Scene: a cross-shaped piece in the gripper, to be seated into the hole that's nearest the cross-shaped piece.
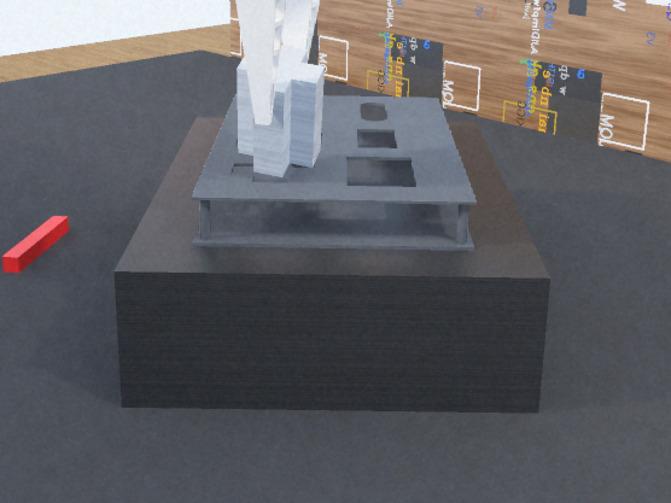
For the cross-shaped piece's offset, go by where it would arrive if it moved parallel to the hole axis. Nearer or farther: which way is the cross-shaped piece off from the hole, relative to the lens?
Nearer
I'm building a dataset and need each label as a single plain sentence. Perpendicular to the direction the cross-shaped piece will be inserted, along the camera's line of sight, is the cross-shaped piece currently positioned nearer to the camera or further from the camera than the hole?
It is positioned nearer to the camera.
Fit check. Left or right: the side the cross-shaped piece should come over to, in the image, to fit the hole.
Left
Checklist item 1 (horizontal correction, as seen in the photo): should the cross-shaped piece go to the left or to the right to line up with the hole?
Left
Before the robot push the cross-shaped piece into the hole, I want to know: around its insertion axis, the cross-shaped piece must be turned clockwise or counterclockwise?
Counterclockwise
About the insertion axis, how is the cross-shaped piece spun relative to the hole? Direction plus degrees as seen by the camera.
CW 14°
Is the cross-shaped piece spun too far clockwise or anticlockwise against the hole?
clockwise
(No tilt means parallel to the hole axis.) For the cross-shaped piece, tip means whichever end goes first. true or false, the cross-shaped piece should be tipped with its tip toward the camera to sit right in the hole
true
